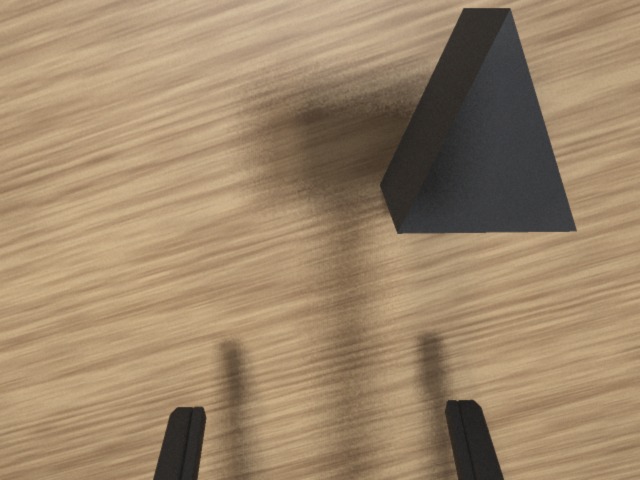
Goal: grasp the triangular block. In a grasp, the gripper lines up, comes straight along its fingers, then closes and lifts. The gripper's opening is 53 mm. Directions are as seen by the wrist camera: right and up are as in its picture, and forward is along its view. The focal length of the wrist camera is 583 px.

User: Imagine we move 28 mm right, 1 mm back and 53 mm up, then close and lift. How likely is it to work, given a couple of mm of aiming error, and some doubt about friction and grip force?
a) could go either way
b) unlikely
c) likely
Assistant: c

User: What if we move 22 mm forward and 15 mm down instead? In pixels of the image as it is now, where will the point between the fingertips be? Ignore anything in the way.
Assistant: (324, 442)

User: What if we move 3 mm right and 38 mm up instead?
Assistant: (337, 235)
